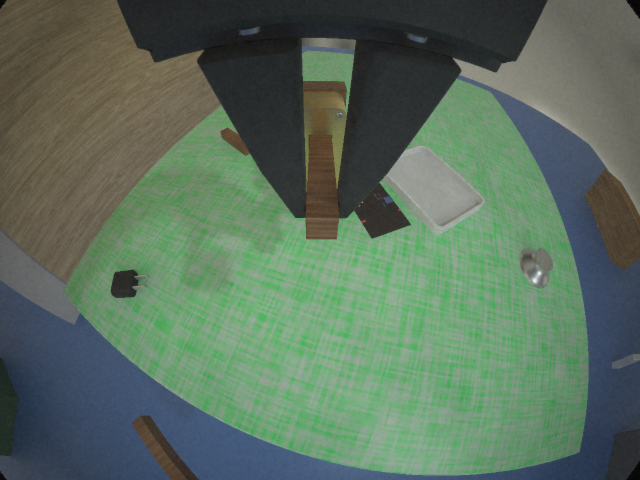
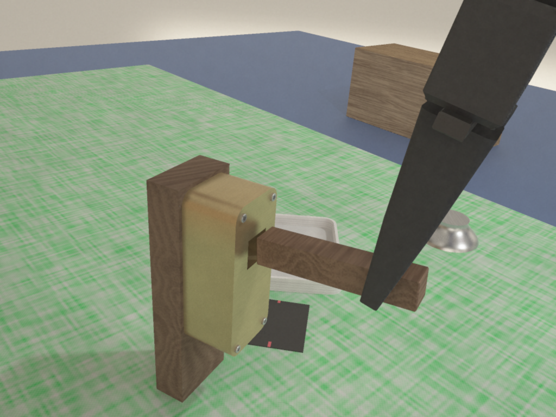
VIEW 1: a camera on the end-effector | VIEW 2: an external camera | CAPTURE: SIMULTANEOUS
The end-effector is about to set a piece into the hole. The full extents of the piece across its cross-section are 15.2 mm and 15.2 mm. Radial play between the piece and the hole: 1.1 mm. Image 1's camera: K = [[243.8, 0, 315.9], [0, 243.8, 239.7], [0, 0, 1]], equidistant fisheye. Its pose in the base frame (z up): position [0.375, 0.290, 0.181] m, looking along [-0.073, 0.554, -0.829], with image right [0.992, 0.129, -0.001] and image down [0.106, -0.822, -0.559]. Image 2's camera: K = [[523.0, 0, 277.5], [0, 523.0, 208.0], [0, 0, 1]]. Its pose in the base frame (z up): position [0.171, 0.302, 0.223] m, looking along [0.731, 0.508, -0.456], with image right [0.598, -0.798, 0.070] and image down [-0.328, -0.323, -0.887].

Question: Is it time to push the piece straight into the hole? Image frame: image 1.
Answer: Not yet. Swing the piece's back end 5° away from the viewer, pivoting on its tip. Move the piece 4 mm away from the viewer. Then slide it straight in.
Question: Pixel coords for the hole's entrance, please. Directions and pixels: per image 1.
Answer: (320, 144)
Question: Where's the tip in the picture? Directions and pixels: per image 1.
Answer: (320, 143)
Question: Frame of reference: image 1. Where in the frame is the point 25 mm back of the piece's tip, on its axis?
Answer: (320, 162)
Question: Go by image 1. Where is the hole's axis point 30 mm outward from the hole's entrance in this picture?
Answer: (320, 169)
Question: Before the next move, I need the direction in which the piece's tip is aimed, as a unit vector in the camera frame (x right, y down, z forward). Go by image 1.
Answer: [0.00, -0.78, 0.62]
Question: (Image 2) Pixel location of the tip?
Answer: (263, 244)
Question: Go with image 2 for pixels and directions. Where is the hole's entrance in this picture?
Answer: (256, 248)
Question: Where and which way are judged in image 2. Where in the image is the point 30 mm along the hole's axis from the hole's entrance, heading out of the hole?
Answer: (307, 267)
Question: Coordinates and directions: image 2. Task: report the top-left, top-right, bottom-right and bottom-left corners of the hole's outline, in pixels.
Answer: (248, 241), (265, 227), (264, 255), (247, 270)
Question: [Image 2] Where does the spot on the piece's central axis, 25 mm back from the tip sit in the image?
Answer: (307, 257)
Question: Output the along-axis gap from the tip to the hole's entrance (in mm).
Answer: 4
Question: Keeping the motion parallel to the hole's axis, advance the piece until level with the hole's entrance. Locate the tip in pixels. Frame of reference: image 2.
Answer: (257, 242)
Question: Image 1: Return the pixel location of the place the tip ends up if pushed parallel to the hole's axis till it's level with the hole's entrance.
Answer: (320, 140)
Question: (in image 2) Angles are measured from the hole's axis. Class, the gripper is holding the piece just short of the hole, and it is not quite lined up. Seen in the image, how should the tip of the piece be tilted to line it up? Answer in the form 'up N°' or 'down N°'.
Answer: up 4°
